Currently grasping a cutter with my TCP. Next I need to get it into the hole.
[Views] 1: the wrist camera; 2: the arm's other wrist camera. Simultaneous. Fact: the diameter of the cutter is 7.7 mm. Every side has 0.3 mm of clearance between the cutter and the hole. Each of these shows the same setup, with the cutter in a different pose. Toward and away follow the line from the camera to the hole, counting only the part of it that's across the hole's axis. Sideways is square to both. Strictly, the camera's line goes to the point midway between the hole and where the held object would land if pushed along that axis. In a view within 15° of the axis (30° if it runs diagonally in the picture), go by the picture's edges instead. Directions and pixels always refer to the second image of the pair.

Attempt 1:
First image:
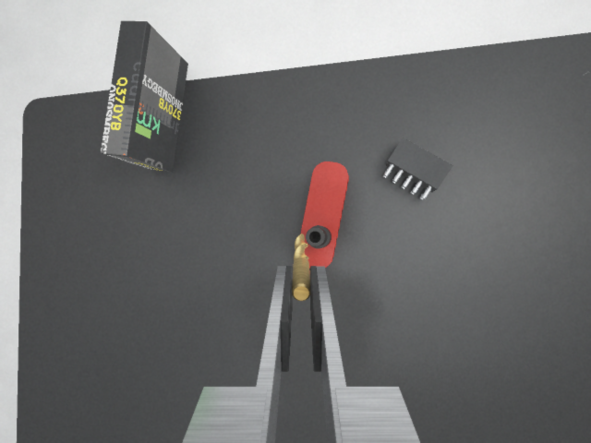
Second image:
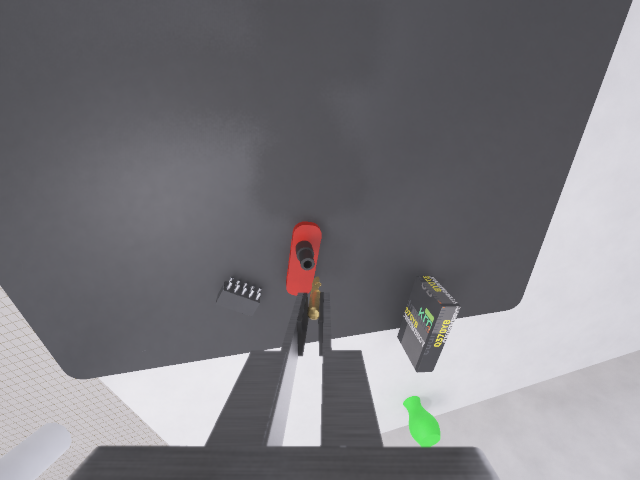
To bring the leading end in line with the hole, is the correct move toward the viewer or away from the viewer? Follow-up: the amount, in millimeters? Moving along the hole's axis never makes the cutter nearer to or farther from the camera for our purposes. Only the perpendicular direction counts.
1 mm away
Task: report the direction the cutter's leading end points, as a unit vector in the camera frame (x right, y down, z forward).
[0.03, -0.18, 0.98]

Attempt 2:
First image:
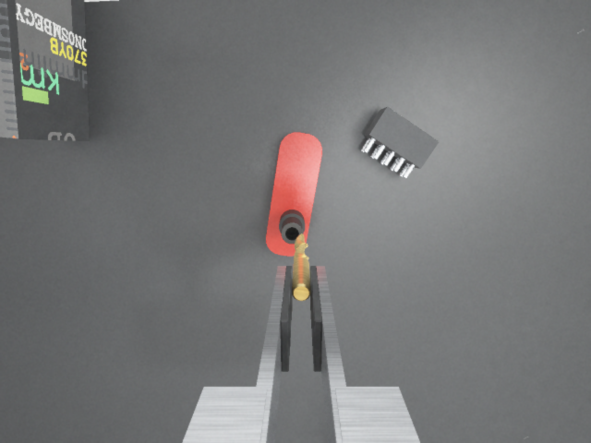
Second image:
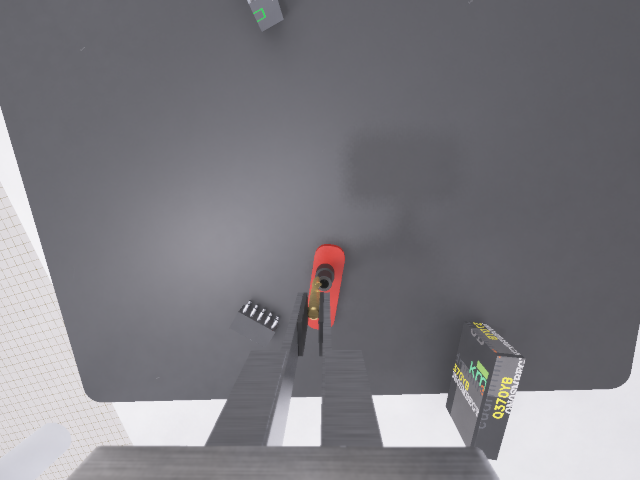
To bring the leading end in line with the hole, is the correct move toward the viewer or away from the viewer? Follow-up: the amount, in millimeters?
2 mm away
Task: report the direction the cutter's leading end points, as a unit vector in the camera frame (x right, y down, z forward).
[0.03, -0.18, 0.98]

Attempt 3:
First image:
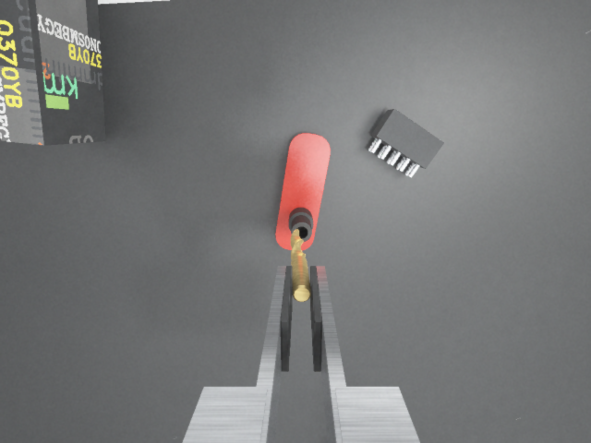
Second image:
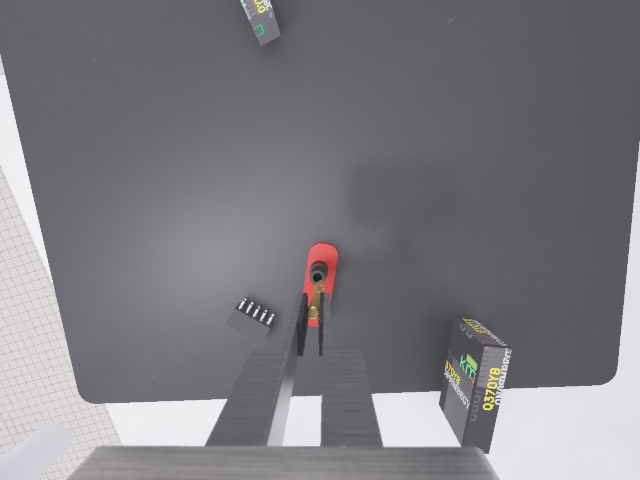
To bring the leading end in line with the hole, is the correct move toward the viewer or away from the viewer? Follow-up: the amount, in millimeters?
2 mm toward
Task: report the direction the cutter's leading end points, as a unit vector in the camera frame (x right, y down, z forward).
[0.08, -0.13, 0.99]

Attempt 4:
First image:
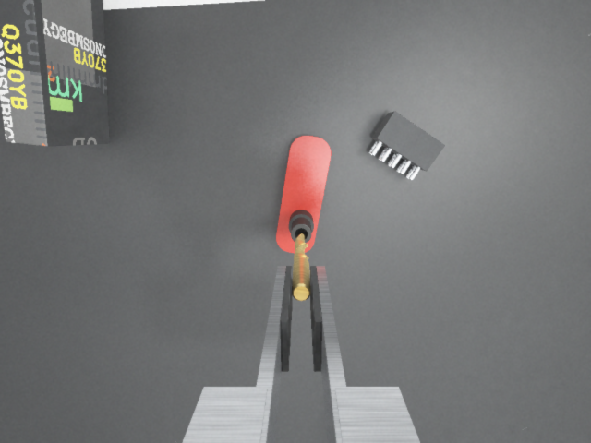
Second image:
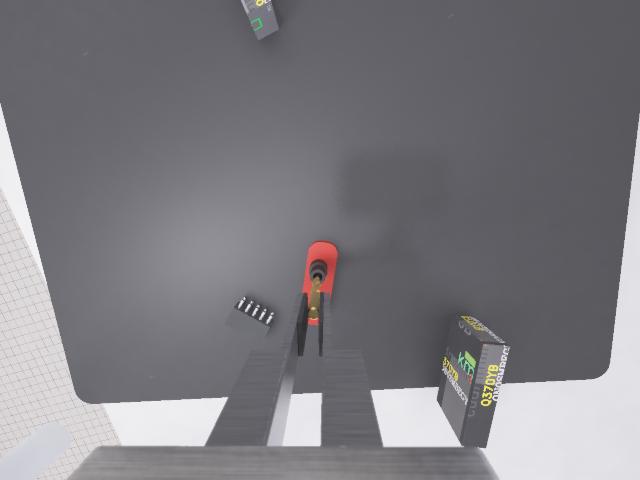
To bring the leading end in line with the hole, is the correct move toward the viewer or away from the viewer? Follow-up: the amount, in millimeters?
0 mm
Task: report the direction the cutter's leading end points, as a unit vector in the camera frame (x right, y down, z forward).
[0.03, -0.18, 0.98]

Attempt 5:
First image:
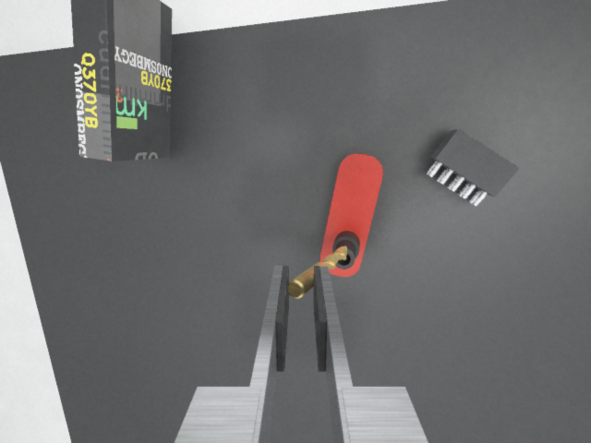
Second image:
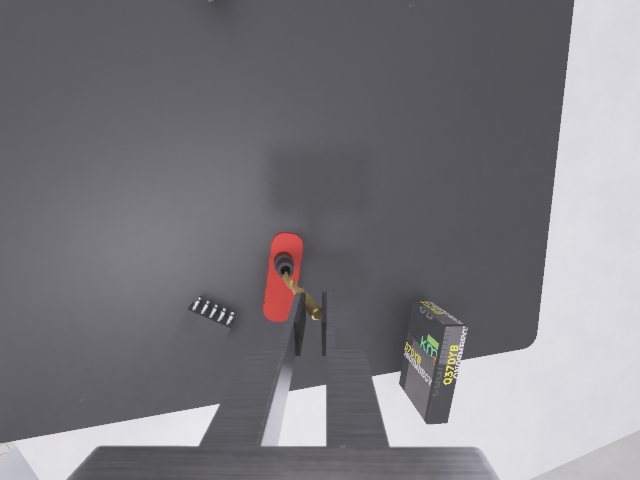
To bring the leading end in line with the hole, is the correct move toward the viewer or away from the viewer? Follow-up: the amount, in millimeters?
4 mm toward
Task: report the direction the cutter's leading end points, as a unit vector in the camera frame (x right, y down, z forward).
[-0.39, -0.25, 0.88]

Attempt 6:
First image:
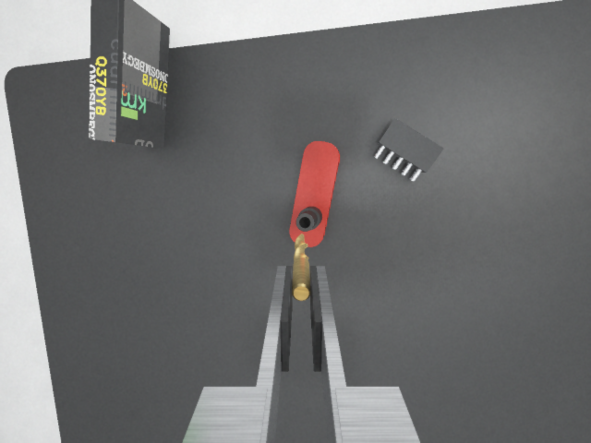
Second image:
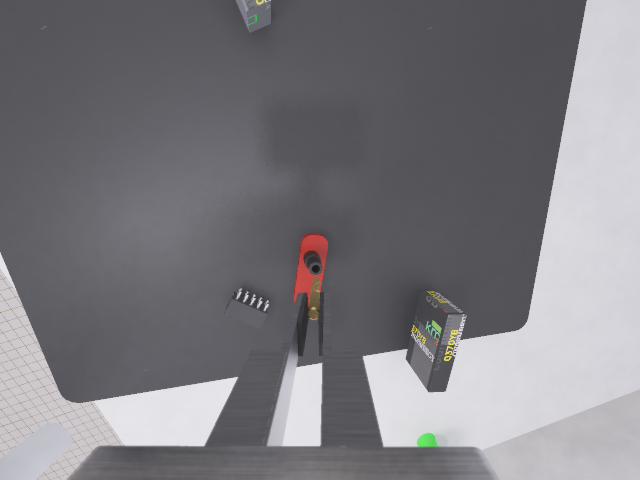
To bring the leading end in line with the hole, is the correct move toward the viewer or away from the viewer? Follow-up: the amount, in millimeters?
6 mm away
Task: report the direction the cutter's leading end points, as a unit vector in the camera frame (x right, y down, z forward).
[0.03, -0.18, 0.98]
